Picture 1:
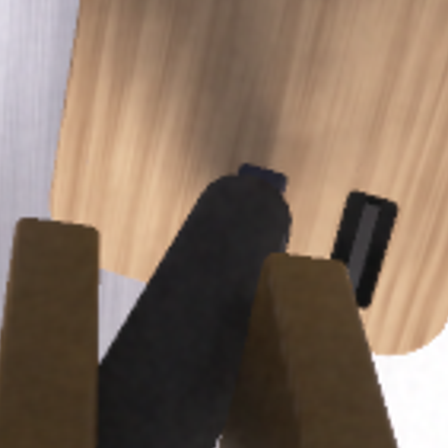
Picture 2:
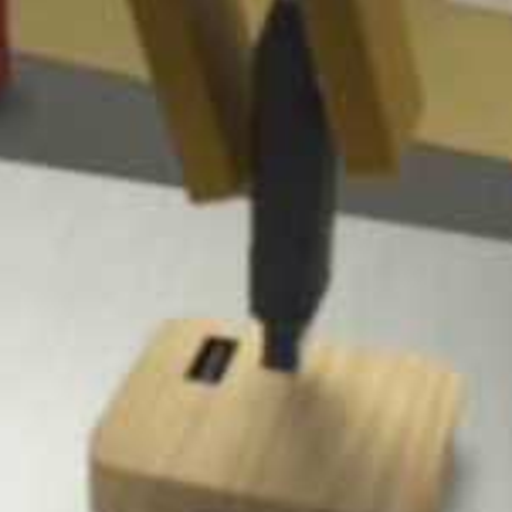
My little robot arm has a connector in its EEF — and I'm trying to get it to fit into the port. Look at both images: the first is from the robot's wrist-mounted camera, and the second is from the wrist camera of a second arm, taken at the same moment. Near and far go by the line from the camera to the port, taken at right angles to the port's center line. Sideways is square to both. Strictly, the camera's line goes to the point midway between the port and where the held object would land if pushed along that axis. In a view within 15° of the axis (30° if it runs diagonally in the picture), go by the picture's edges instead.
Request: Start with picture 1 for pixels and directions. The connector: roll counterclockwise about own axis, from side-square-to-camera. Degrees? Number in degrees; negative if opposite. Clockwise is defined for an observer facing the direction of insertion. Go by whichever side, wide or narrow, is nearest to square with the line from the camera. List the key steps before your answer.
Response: Across its leading end, its midline runs from (228, 215) to (276, 229)
Square to the camera, that would run from (229, 211) to (274, 233)
So it's rolled about 12° counterclockwise
Final answer: 12
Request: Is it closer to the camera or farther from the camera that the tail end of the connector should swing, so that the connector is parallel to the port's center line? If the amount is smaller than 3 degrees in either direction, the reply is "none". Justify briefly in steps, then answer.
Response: Leading end at (252, 222)
30 mm back along its center line: (178, 372)
If it were straight, that would be at (166, 363)
The difference has a component of 2.2 px farther from the camera
At about 10.14 px/mm, that's 2.2 / 10.14 = 0.2 mm
Its tail end leans asin(0.2 / 30) = 0° that way
Final answer: none
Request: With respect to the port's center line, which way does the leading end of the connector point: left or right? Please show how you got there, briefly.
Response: Leading end at (252, 222)
30 mm back along its center line: (178, 372)
If it were straight, that would be at (166, 363)
The difference has a component of 14.6 px right
At about 12.15 px/mm, that's 14.6 / 12.15 = 1.2 mm
Its tail end leans asin(1.2 / 30) = 2° that way, so its leading end points left
Final answer: left
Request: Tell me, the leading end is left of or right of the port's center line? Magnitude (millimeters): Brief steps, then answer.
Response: Leading end at (252, 222), port at (359, 251)
Gap along the axis ≈ 4.8 mm
Pushed straight in, it lands at (263, 204)
Its miss has a component of 106.5 px left
Scale that way ≈ 9.72 px/mm
Offset = 106.5 / 9.72 = 11.0 mm
Final answer: 11.0 mm left
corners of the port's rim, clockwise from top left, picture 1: (349, 188), (400, 203), (368, 311), (319, 296)
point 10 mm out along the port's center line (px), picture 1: (341, 293)
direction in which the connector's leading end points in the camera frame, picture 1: [0.30, -0.44, 0.85]
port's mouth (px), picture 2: (212, 359)
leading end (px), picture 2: (287, 350)
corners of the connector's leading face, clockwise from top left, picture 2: (279, 325), (315, 330), (295, 376), (258, 370)
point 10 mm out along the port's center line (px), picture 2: (215, 296)
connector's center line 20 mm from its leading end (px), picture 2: (293, 215)
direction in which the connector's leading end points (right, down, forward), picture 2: [0.00, 0.84, 0.55]
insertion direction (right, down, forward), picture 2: [-0.03, 0.82, 0.57]
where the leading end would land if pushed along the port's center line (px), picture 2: (285, 380)
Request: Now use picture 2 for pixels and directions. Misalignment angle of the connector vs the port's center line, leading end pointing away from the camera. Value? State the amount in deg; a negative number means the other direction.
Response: -1
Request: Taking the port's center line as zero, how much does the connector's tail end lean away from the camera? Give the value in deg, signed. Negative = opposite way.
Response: 1
